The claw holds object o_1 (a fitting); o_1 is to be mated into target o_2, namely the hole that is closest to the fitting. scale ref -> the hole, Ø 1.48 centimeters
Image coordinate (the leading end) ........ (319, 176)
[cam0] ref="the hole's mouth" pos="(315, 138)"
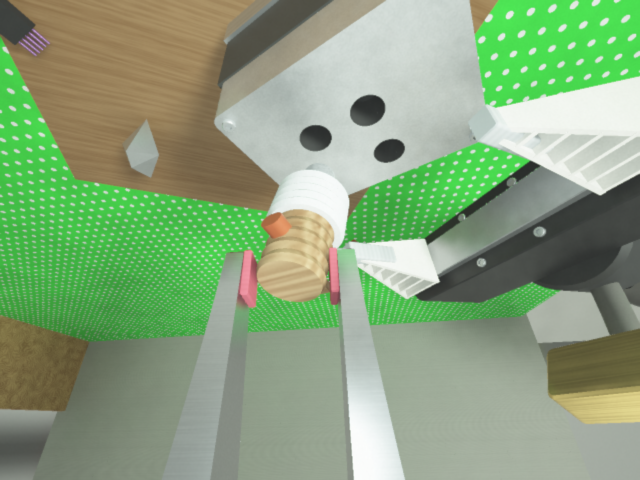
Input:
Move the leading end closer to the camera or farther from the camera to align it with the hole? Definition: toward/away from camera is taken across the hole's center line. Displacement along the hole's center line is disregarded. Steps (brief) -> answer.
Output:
Leading end at (319, 176), hole at (315, 138)
Gap along the axis ≈ 20.5 mm
Pushed straight in, it lands at (318, 143)
Its miss has a component of 5.0 px farther from the camera
Scale that way ≈ 1.77 px/mm
Offset = 5.0 / 1.77 = 2.8 mm
=> closer

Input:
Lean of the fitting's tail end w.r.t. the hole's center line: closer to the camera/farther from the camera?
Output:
closer

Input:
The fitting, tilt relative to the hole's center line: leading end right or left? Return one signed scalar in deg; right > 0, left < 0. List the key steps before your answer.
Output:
Leading end at (319, 176)
50 mm back along its center line: (294, 264)
If it were straight, that would be at (324, 284)
The difference has a component of 27.7 px left
At about 3.03 px/mm, that's 27.7 / 3.03 = 9.1 mm
Its tail end leans asin(9.1 / 50) = 10° that way, so its leading end points right
=> +10

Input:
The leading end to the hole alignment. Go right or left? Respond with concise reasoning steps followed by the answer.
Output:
Leading end at (319, 176), hole at (315, 138)
Gap along the axis ≈ 20.5 mm
Pushed straight in, it lands at (318, 143)
Its miss has a component of 2.7 px right
Scale that way ≈ 2.18 px/mm
Offset = 2.7 / 2.18 = 1.2 mm
=> left

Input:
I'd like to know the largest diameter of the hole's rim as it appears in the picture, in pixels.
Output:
32 px

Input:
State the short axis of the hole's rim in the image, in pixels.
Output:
26 px

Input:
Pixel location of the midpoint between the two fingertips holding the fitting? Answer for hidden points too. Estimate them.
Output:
(292, 257)

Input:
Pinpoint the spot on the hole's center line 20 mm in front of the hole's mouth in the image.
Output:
(316, 170)

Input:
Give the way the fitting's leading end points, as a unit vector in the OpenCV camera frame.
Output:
[0.17, -0.72, 0.68]

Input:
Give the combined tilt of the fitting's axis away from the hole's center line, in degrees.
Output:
17 degrees
